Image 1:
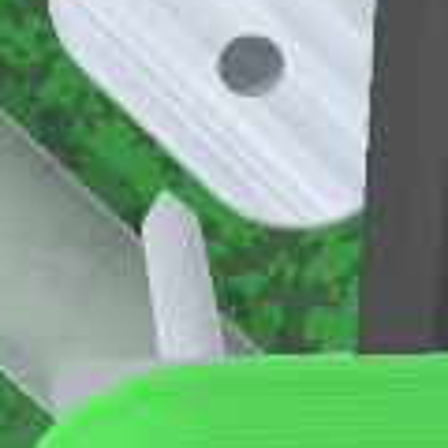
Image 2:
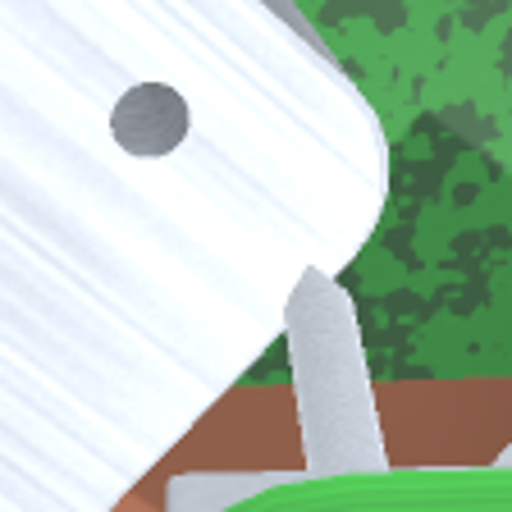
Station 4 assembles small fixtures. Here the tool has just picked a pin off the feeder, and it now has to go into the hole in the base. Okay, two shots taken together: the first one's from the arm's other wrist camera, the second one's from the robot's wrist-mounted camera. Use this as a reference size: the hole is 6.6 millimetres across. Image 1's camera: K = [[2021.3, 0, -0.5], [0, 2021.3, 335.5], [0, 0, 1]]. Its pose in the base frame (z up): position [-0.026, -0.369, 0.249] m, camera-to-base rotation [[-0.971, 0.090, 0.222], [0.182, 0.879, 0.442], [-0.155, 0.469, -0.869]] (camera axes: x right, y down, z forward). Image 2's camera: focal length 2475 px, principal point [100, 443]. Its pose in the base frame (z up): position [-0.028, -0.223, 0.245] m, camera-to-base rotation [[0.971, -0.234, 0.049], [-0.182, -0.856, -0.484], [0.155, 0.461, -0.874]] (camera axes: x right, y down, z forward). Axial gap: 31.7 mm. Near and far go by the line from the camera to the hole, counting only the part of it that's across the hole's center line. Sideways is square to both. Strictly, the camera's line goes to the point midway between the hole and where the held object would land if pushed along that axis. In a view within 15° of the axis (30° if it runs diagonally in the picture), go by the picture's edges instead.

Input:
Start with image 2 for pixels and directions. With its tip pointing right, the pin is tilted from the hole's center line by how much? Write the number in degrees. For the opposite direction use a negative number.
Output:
8

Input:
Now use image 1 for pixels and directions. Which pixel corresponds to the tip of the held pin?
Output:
[164, 193]

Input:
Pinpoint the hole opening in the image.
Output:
[251, 66]

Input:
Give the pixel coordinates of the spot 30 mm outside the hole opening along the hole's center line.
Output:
[235, 187]

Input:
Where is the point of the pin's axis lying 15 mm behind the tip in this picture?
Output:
[178, 270]

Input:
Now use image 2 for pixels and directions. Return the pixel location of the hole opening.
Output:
[150, 120]

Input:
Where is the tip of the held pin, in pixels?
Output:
[310, 268]

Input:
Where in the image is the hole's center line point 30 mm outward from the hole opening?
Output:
[223, 267]

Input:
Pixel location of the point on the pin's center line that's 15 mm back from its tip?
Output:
[328, 362]

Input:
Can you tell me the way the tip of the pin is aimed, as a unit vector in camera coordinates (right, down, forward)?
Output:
[0.00, -0.47, 0.88]

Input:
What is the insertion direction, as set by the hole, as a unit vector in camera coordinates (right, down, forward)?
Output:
[-0.16, -0.46, 0.87]

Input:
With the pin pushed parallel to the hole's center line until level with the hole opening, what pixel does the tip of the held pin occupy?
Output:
[222, 114]

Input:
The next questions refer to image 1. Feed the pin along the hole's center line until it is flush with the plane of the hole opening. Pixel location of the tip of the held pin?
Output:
[191, 64]
